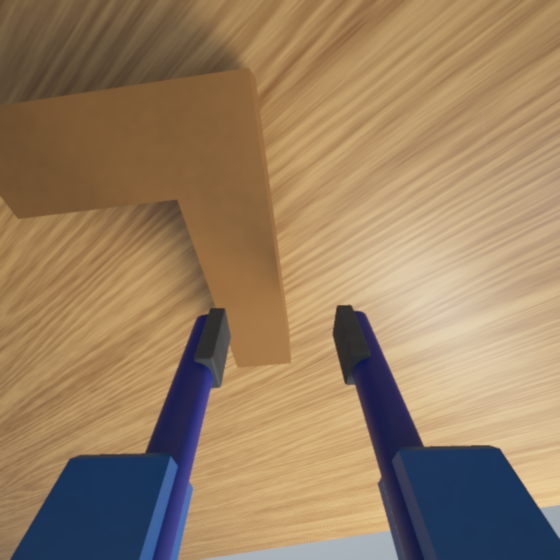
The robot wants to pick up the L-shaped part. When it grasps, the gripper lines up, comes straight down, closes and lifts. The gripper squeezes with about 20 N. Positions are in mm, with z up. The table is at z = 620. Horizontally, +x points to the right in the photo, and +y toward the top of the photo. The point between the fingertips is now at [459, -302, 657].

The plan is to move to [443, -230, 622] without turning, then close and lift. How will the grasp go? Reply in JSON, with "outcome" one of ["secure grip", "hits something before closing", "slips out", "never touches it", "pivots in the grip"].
{"outcome": "hits something before closing"}

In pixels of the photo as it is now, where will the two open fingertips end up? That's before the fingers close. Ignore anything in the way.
[168, 87] and [292, 83]

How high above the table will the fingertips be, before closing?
2 mm

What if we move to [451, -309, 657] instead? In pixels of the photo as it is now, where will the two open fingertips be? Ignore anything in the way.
[210, 335] and [311, 332]

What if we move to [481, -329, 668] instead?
[286, 389] and [385, 387]
